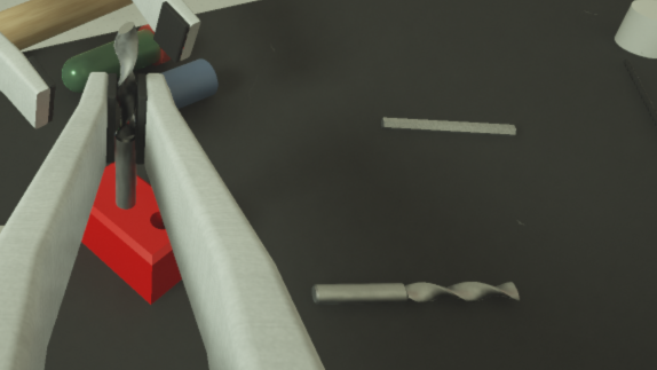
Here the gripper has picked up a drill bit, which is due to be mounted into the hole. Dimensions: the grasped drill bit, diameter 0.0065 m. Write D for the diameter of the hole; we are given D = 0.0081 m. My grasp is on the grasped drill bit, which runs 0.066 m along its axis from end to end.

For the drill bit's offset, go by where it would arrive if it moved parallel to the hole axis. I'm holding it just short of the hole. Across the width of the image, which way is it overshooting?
To the left.
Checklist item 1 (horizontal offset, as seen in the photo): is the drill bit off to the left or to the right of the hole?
Left
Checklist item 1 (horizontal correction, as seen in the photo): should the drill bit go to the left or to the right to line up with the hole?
Right
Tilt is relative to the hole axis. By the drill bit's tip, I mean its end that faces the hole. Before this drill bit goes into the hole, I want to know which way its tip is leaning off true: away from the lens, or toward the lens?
Away from the lens
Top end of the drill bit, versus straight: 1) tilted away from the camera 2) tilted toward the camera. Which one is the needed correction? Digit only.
1
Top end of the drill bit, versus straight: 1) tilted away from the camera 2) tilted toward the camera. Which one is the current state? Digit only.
2
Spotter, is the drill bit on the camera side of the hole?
Yes
